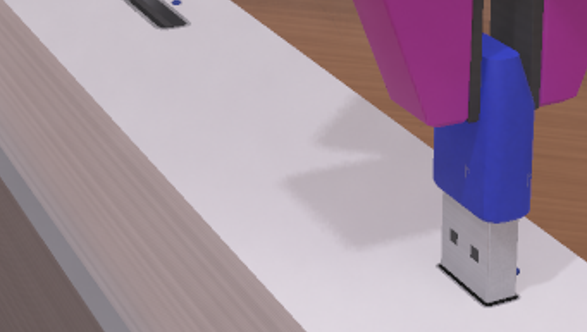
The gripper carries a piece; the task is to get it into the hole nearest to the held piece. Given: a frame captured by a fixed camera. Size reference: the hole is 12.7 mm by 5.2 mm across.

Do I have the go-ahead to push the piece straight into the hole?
Yes. It's lined up and straight, so slide it straight in.
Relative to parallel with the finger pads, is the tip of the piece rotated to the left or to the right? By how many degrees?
0°
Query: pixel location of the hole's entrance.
(477, 281)
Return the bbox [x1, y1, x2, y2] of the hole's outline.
[436, 256, 520, 307]
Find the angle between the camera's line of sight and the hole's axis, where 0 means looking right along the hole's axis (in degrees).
61°
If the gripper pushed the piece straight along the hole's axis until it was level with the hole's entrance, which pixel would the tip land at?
(477, 281)
